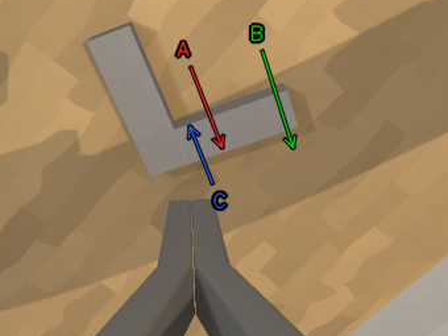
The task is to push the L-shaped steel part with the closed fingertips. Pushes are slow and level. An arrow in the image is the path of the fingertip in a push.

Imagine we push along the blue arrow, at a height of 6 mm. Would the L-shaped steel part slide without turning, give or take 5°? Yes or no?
Yes
